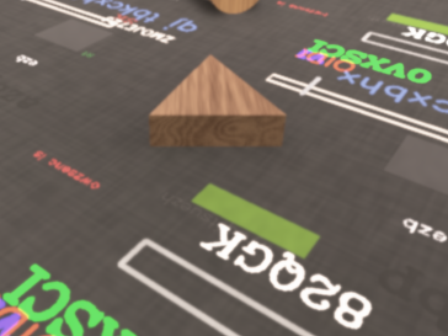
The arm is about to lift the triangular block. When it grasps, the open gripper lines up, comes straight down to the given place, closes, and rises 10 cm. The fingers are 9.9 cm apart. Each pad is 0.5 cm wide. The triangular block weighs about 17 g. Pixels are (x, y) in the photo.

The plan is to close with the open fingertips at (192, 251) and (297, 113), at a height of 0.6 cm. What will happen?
A finger catches its edge, and pushes it aside.
